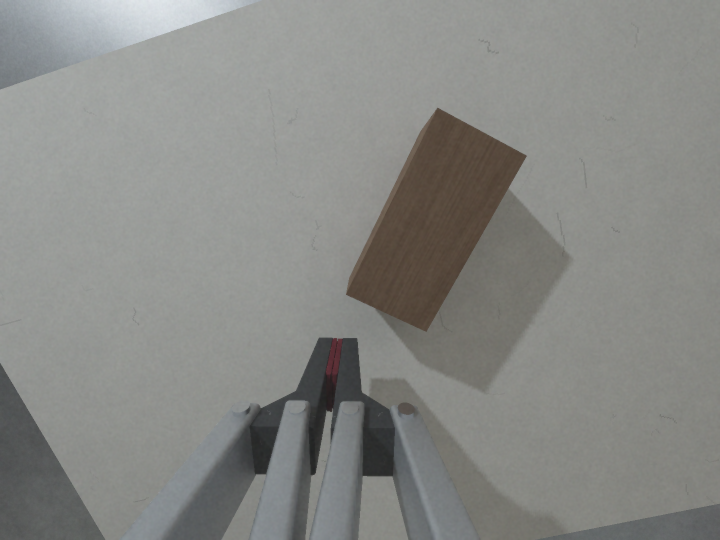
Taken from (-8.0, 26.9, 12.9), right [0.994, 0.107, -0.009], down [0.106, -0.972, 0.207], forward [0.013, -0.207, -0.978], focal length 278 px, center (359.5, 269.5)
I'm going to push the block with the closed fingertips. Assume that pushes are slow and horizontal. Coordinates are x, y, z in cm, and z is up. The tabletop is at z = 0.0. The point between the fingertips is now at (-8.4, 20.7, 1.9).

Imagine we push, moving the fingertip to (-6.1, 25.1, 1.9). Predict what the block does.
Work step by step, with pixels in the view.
The push goes from (338, 354) to (403, 261).
In the view, it goes mostly up.
The center of mass is at (423, 226).
The push's line passes through the center of mass.
Pushing up, through the center of mass, slides it with almost no turn.
Answer: It slides along with almost no turn.

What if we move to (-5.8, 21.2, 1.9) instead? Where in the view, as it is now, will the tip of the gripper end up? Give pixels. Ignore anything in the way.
(398, 350)
